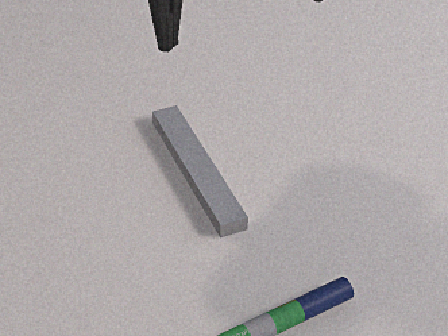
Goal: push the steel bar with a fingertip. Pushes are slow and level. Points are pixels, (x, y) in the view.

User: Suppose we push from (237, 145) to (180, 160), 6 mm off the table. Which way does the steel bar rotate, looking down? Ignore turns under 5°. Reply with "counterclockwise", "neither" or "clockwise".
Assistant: counterclockwise
